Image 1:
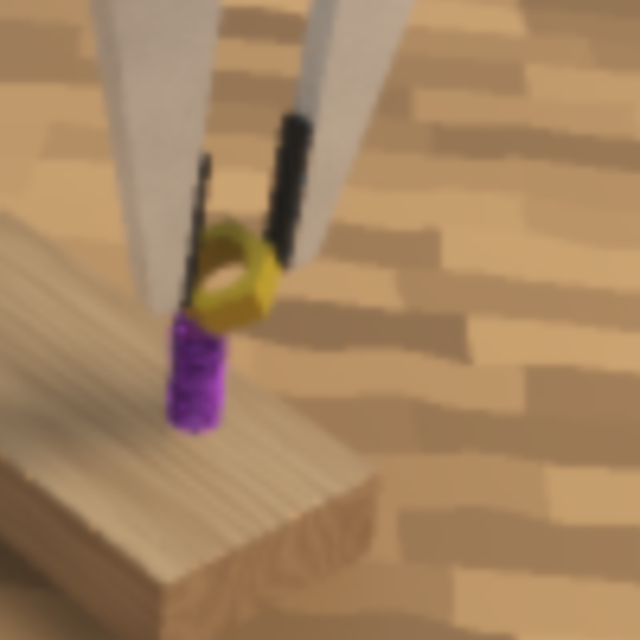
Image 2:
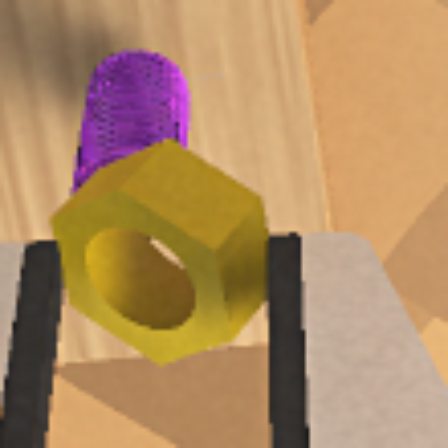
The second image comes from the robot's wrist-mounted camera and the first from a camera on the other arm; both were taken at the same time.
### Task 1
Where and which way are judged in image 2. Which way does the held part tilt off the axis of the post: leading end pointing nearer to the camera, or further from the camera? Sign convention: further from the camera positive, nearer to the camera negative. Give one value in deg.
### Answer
-11

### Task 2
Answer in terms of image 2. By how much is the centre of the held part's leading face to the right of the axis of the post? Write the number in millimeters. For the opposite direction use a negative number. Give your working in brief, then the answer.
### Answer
Leading end at x=190, y=224, post at x=127, y=198
Gap along the axis ≈ 3.3 mm
Pushed straight on, it lands at x=191, y=200
Its miss has a component of 63.8 px to the right
Scale that way ≈ 14.39 px/mm
Offset = 63.8 / 14.39 = 4.4 mm
Answer: +4.4

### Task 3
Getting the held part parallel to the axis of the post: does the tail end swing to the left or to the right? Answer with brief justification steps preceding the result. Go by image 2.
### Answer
Leading end at x=190, y=224
10 mm back along its center line: x=115, y=306
If it were straight, that would be at x=186, y=301
The difference has a component of 70.8 px to the left
At about 15.5 px/mm, that's 70.8 / 15.5 = 4.6 mm
Its tail end leans asin(4.6 / 10) = 27° that way, so its leading end points to the right
Answer: Right
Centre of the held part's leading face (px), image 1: x=230, y=292
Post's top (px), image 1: x=200, y=320
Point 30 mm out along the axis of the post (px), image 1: x=215, y=123
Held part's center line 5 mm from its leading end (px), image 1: x=220, y=271
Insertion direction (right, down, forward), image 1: [-0.10, 0.78, 0.62]
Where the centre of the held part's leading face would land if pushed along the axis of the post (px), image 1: x=228, y=312
